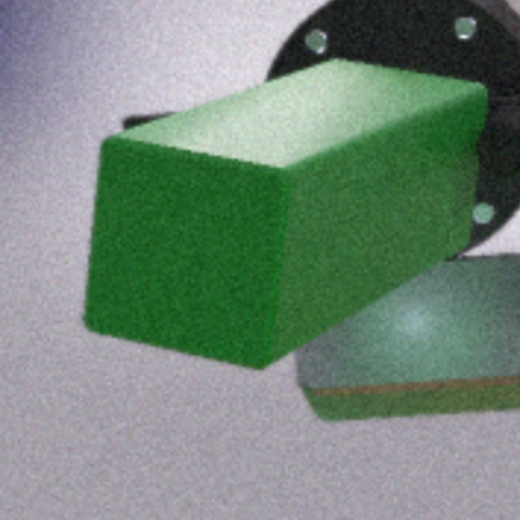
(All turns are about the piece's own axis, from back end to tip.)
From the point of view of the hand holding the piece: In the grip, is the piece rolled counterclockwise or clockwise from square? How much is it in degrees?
13° counterclockwise

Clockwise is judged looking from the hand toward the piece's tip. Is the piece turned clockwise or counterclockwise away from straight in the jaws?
Counterclockwise

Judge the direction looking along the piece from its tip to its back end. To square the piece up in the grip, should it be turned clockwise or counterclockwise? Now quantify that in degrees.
13° counterclockwise
